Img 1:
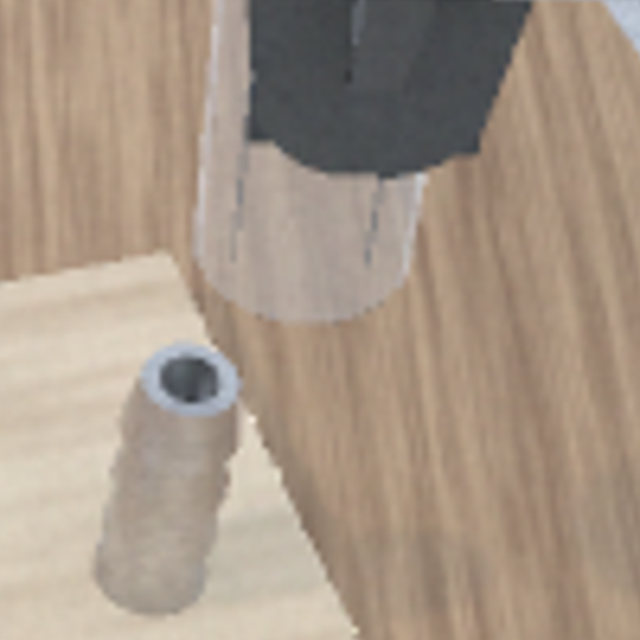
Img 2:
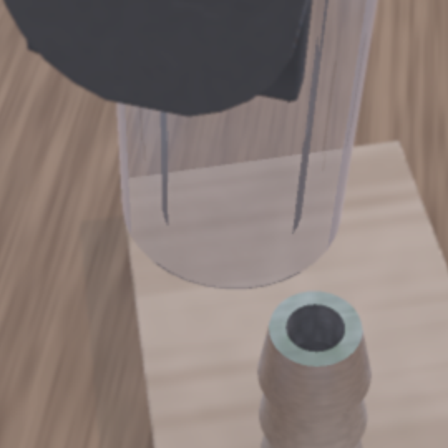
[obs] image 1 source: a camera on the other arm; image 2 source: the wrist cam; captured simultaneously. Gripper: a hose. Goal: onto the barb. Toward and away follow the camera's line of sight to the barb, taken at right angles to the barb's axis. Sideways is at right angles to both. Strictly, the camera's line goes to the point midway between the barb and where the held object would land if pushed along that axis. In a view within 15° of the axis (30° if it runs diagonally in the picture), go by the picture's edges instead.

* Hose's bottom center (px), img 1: (301, 248)
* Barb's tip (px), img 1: (190, 379)
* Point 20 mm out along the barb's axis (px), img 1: (228, 204)
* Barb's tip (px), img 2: (315, 327)
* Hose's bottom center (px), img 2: (232, 203)
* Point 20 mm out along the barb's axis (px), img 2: (321, 144)
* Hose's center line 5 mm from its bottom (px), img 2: (234, 154)
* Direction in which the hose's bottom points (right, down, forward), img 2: [-0.01, 0.67, 0.74]
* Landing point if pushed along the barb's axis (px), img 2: (238, 329)
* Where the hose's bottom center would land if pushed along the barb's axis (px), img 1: (269, 374)
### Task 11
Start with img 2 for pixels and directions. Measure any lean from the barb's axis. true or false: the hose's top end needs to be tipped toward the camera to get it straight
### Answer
false
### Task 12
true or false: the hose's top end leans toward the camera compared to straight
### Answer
true
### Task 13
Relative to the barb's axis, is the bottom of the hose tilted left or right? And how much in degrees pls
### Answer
Left, 4.0 degrees
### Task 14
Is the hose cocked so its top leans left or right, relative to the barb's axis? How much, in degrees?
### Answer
Right, 4.0 degrees
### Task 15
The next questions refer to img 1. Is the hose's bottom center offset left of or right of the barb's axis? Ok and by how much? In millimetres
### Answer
Right, 5.6 mm
